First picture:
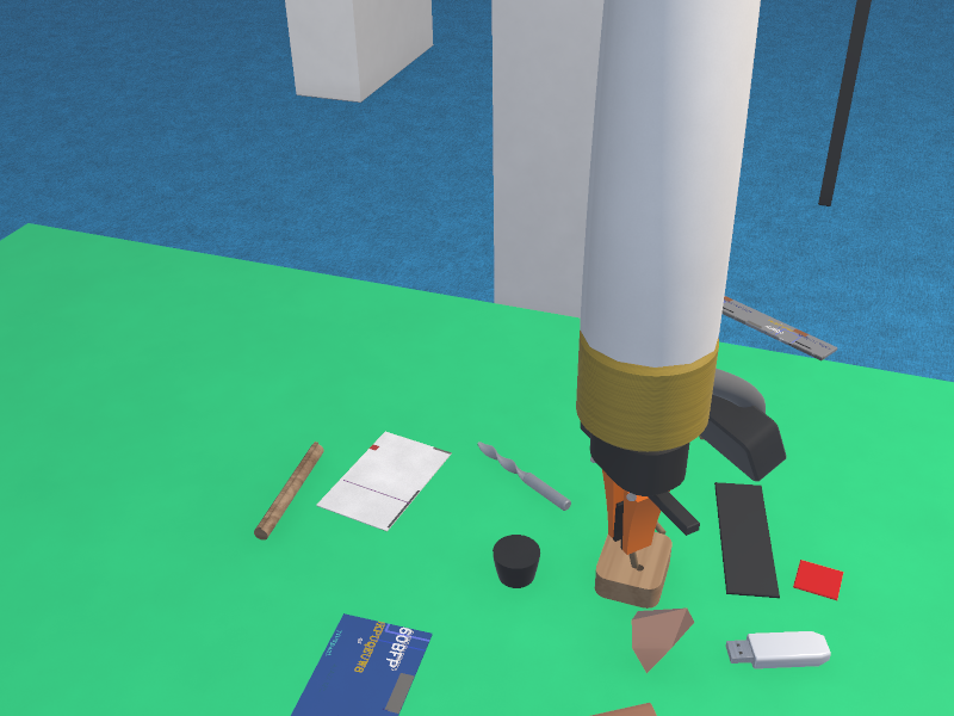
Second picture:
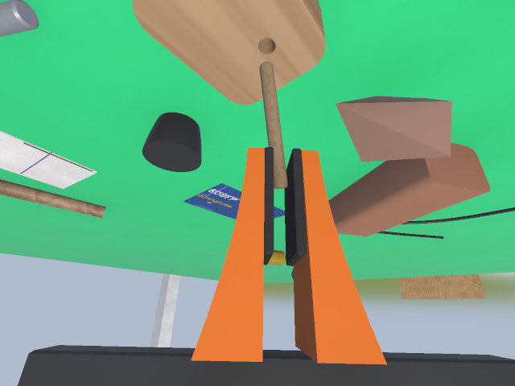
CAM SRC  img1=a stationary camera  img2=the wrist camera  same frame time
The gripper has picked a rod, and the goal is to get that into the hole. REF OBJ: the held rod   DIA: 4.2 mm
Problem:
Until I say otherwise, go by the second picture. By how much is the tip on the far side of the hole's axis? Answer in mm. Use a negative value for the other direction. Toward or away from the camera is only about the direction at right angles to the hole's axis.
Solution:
4

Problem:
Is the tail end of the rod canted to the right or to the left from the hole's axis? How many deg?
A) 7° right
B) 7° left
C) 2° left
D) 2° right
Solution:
A

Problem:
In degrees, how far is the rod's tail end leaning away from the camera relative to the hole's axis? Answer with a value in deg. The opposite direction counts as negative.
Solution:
18

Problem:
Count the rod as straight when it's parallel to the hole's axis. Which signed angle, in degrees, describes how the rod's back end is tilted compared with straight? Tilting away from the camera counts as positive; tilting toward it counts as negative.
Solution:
+18°
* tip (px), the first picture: [635, 565]
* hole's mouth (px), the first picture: [639, 567]
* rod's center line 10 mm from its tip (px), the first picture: [633, 557]
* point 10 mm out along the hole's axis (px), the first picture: [640, 555]
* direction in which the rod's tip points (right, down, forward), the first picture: [0.22, 0.63, 0.75]
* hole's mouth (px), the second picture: [266, 46]
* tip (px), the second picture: [266, 65]
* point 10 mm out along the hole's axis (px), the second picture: [266, 69]
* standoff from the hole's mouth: 4 mm
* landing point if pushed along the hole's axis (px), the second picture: [266, 57]
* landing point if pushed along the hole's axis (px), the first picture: [634, 569]

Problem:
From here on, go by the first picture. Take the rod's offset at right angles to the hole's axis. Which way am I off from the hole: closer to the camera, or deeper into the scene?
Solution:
Closer to the camera.

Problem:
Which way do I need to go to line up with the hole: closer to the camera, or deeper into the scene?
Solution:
Deeper into the scene.
